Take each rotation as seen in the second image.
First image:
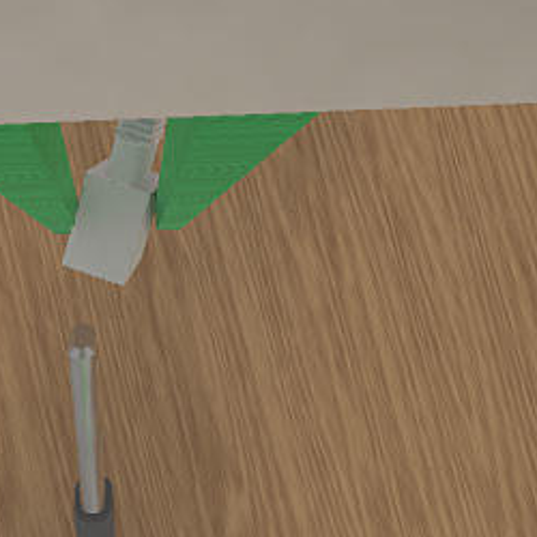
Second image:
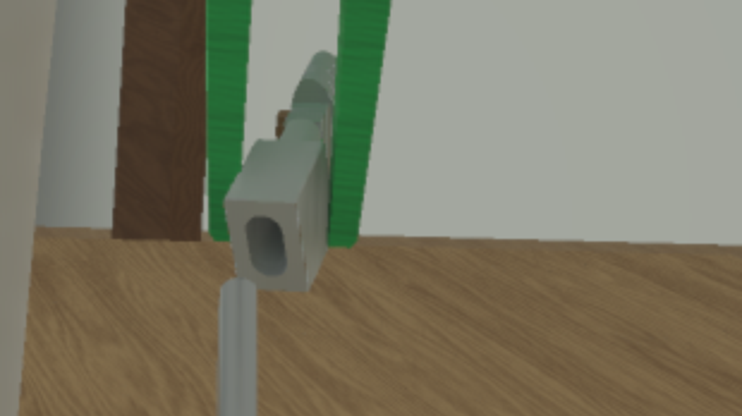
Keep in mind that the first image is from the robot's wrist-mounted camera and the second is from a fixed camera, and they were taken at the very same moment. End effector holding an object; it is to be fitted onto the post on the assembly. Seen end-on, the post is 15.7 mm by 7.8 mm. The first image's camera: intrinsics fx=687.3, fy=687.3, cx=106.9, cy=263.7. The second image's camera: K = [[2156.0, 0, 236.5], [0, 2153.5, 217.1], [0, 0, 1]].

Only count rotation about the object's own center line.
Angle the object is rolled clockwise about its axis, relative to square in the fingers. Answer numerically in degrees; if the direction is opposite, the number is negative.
-13
